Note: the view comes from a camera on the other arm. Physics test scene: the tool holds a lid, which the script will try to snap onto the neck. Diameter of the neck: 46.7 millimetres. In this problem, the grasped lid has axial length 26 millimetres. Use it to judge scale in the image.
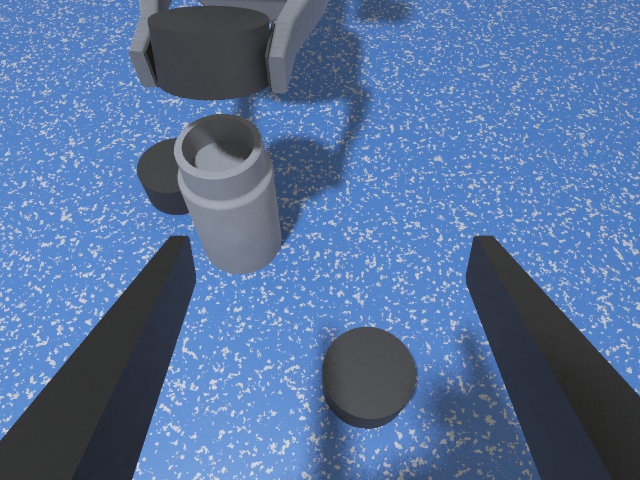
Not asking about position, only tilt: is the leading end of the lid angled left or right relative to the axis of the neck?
left
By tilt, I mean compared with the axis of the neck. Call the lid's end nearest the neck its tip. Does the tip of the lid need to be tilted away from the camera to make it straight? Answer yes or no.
yes
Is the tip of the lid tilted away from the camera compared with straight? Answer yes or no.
no
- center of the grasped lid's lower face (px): (215, 80)
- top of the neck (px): (218, 143)
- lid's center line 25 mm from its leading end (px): (209, 21)
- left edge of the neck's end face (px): (175, 152)
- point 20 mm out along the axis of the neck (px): (210, 115)
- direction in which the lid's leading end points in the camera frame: [-0.03, 0.80, 0.60]
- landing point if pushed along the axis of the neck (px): (229, 143)
